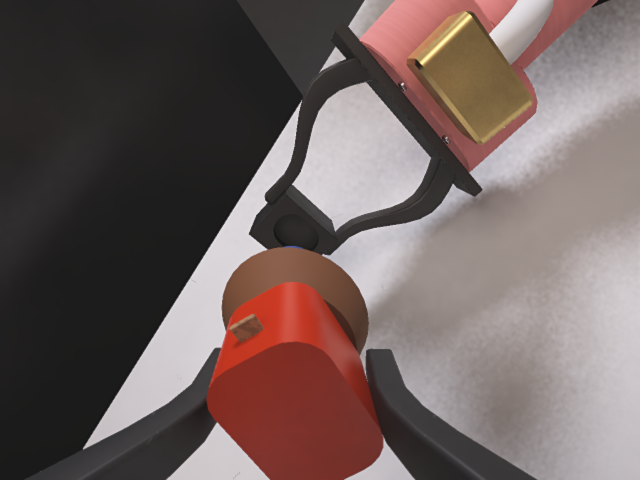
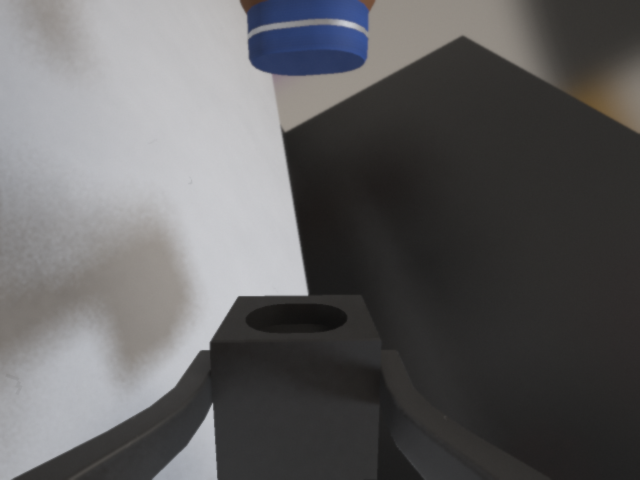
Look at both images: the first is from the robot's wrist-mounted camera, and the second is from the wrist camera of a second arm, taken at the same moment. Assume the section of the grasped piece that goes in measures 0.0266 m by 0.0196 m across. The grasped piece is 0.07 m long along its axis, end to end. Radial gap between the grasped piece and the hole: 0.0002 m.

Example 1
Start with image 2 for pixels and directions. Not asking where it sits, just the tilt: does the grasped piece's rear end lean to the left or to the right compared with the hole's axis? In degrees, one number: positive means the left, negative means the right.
0
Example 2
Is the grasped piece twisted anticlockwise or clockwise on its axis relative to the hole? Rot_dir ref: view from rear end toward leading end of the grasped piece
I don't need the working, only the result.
clockwise
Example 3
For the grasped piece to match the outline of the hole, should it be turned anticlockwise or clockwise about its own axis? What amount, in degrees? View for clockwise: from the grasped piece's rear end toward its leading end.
17° anticlockwise
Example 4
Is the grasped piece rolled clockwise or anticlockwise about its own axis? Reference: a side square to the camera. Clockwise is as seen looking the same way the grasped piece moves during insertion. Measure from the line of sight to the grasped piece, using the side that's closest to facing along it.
clockwise
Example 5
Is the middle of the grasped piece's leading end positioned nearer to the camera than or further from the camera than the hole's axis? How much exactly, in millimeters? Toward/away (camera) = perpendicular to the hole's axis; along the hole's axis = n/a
4.5 mm nearer
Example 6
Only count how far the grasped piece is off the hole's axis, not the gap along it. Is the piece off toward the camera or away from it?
toward
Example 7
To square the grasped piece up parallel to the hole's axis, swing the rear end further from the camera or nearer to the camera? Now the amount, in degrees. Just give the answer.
2° further
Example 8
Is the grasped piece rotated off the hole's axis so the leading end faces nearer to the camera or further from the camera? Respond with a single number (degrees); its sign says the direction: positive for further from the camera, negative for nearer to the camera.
2
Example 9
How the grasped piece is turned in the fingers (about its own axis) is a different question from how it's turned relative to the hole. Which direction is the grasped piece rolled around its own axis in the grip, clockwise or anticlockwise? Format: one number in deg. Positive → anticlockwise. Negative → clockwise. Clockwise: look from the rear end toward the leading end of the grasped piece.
30
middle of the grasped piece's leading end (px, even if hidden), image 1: (295, 275)
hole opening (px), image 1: (296, 235)
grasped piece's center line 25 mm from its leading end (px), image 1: (296, 308)
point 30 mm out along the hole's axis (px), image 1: (295, 256)
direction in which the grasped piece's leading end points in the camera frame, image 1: [-0.08, -0.33, 0.94]
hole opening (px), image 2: (296, 316)
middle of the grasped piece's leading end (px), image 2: (307, 64)
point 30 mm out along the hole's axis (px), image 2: (295, 203)
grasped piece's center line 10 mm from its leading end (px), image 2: (307, 14)
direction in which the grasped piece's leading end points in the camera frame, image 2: [0.00, 0.98, 0.21]
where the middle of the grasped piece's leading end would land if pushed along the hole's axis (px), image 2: (309, 323)
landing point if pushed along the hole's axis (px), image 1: (297, 225)
